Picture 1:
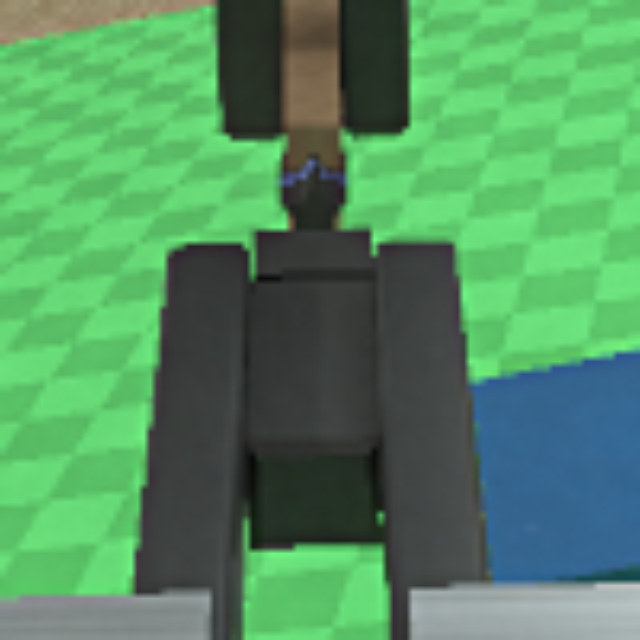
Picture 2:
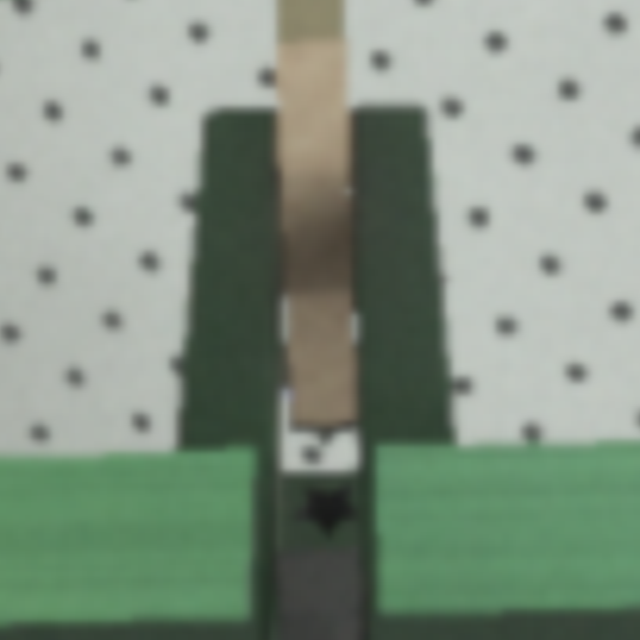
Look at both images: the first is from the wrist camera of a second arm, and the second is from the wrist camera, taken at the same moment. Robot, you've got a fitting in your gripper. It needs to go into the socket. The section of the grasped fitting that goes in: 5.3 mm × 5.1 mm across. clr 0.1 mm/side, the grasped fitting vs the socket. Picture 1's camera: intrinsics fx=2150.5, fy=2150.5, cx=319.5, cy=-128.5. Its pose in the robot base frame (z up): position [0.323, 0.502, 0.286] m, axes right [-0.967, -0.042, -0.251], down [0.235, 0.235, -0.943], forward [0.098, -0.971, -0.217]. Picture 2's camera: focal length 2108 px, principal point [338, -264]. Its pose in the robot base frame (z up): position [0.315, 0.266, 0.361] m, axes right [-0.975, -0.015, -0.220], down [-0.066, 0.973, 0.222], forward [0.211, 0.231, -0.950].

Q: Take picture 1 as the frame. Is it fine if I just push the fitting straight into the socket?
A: Yes. It's lined up and straight, so push it straight in.
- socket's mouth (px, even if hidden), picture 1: [314, 277]
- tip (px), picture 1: [314, 214]
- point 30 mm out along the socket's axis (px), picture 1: [314, 71]
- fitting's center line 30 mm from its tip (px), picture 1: [313, 26]
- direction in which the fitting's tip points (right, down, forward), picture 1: [0.00, 0.41, -0.91]
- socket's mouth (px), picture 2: [328, 507]
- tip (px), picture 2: [325, 422]
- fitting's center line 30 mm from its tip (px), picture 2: [313, 74]
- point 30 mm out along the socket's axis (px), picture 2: [316, 174]
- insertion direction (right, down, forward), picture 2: [0.02, 0.91, 0.41]
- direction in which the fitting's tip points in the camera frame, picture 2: [0.02, 0.91, 0.41]
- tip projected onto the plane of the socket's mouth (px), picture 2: [328, 507]
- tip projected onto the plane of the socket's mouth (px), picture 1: [314, 277]
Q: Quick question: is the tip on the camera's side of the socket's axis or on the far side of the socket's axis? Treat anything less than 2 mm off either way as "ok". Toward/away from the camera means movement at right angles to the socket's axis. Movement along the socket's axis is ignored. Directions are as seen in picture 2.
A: ok
